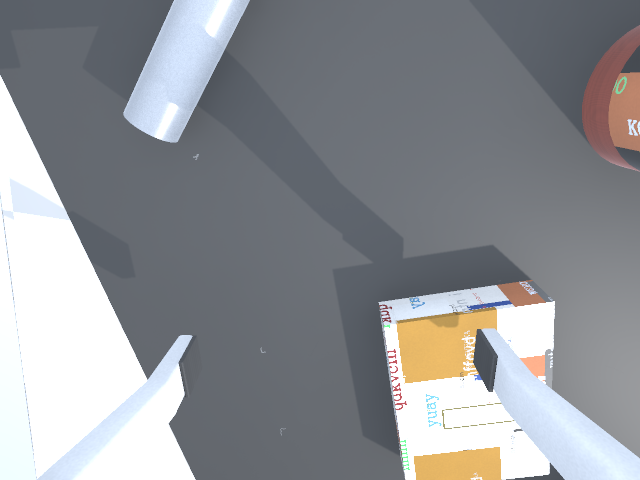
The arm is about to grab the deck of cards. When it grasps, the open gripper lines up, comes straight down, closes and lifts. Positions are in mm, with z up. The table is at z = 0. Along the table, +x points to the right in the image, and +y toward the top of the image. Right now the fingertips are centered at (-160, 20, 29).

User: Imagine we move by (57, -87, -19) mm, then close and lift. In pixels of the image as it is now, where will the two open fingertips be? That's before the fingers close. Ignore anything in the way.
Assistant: (344, 475) and (554, 473)

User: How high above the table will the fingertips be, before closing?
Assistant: 9 mm

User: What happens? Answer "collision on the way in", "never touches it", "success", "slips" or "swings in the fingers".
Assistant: slips

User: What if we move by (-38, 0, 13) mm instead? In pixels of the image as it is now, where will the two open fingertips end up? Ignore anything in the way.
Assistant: (81, 372) and (375, 366)
